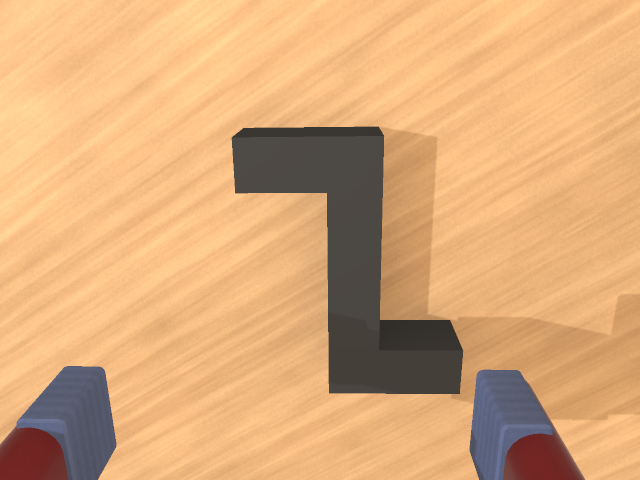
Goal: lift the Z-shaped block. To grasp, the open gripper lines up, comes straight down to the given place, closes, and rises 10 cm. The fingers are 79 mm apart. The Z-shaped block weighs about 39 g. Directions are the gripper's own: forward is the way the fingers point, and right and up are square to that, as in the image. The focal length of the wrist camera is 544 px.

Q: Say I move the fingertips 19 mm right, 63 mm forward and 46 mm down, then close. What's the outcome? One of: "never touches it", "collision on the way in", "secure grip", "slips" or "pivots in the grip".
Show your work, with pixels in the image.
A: Open fingertips: (249, 409) and (473, 411)
Their height above the table: 7 mm
Way in: clear.
Between the pads: nothing. They close 7 mm to the side of it.
Answer: never touches it
